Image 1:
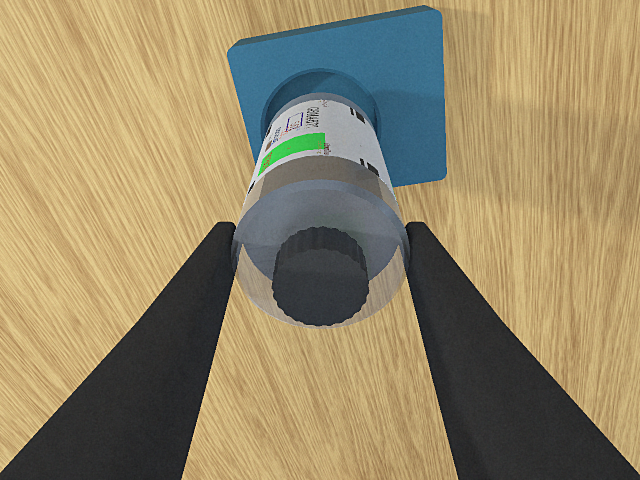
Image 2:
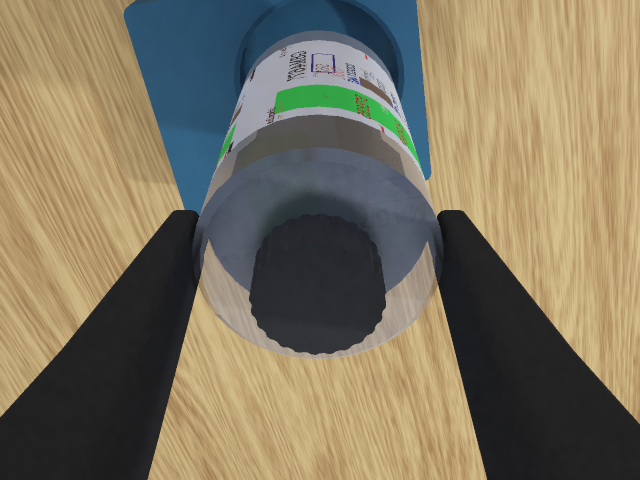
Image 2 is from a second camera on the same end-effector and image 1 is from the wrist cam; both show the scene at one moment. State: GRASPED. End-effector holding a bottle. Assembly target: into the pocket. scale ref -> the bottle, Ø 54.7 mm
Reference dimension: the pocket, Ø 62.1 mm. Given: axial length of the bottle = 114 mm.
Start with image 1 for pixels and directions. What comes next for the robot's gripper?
It's lined up and straight, so slide it straight in.
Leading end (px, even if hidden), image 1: [320, 148]
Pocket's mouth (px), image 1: [321, 131]
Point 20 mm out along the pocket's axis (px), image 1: [320, 144]
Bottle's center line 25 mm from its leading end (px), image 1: [320, 167]
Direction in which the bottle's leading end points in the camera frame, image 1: [0.00, -0.52, 0.85]
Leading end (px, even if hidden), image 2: [318, 108]
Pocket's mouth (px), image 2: [319, 82]
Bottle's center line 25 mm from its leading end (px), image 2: [318, 135]
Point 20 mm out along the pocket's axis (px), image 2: [319, 99]
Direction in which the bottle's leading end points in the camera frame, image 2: [0.00, -0.51, 0.86]
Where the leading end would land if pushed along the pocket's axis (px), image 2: [319, 84]
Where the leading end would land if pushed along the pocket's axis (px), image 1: [321, 130]
